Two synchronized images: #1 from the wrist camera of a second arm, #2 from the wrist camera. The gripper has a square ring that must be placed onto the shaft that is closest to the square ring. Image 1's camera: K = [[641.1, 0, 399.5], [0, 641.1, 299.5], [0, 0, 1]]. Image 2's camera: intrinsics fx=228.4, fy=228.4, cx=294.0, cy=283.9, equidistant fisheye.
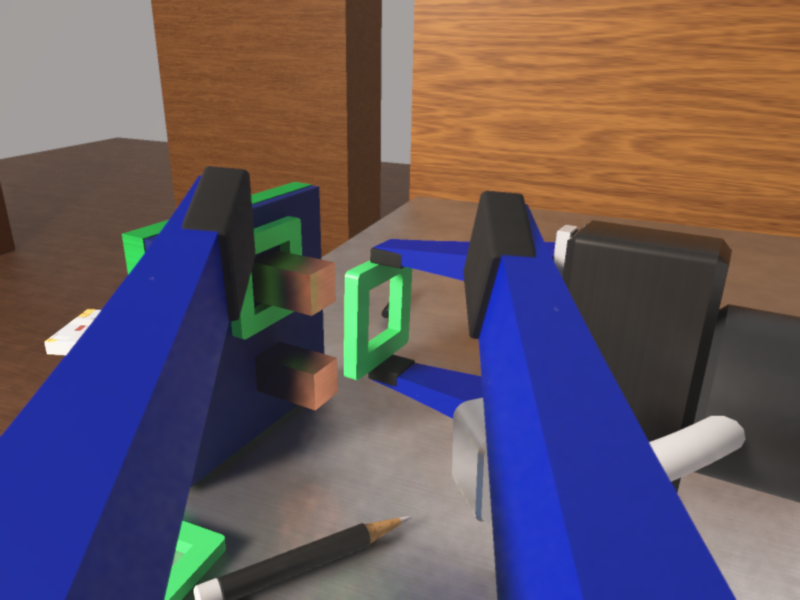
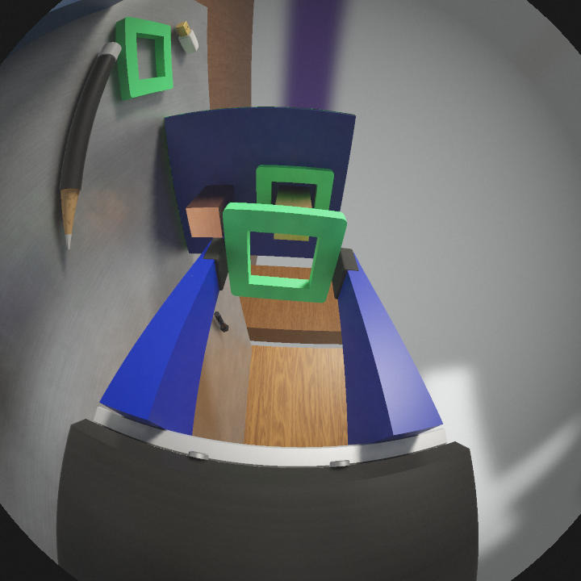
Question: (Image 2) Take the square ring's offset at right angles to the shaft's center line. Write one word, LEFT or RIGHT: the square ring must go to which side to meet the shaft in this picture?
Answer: RIGHT
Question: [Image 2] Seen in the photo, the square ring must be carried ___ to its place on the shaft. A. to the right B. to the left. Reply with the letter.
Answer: A
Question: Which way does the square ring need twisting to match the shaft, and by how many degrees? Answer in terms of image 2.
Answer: Counterclockwise, 2°
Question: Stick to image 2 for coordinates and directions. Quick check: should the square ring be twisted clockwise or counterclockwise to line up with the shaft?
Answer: counterclockwise
